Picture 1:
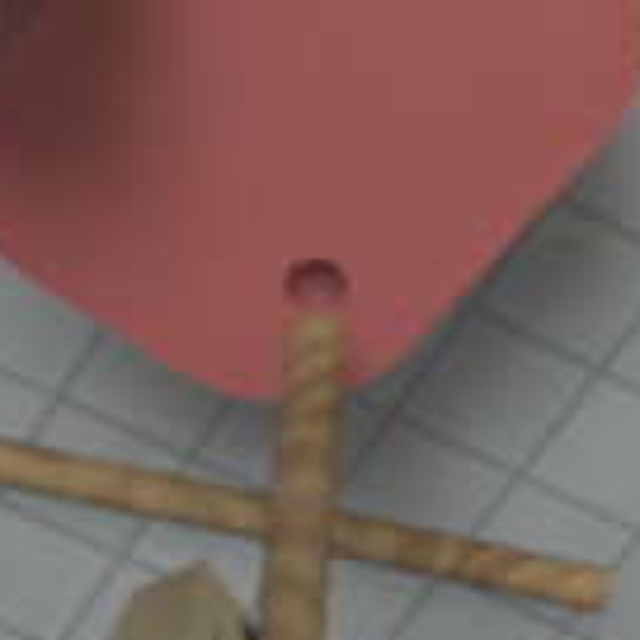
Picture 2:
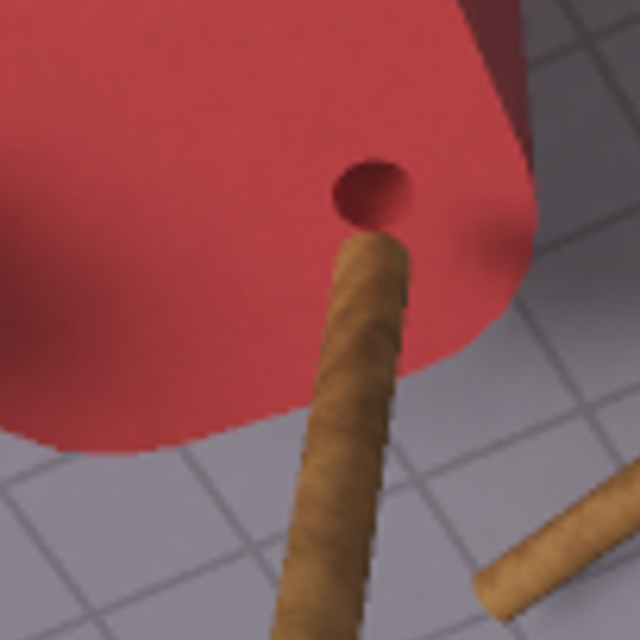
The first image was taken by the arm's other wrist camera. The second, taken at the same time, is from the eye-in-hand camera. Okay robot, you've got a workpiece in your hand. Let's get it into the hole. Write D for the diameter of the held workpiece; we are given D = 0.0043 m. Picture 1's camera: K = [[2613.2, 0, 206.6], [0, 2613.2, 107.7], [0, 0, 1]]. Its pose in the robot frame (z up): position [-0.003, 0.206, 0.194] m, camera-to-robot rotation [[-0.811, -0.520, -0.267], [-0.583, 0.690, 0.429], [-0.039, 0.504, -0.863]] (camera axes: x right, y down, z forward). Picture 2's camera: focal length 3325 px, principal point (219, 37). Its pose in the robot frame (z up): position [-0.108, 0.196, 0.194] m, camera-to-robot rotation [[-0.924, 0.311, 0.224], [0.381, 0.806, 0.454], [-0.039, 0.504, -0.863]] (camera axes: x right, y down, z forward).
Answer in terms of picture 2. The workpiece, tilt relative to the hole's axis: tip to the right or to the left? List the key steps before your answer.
Tip at (374, 262)
30 mm back along its center line: (321, 600)
If it were straight, that would be at (374, 605)
The difference has a component of 53.2 px to the left
At about 20.34 px/mm, that's 53.2 / 20.34 = 2.6 mm
Its tail end leans asin(2.6 / 30) = 5° that way, so its tip points to the right
Answer: right
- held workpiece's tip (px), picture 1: (315, 338)
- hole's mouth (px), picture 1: (316, 285)
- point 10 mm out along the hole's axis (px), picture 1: (315, 363)
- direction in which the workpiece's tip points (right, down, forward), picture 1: [0.08, -0.43, 0.90]
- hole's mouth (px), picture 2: (374, 195)
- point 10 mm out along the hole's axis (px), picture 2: (374, 293)
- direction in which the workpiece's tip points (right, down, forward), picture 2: [0.13, -0.50, 0.86]
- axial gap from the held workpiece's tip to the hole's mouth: 6.9 mm
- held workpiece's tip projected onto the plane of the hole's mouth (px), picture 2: (374, 196)
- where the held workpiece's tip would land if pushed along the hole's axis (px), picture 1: (315, 285)

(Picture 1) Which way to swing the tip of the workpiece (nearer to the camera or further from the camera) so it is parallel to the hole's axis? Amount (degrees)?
4 degrees nearer

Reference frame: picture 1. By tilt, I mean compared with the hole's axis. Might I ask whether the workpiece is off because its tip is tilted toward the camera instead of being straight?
No
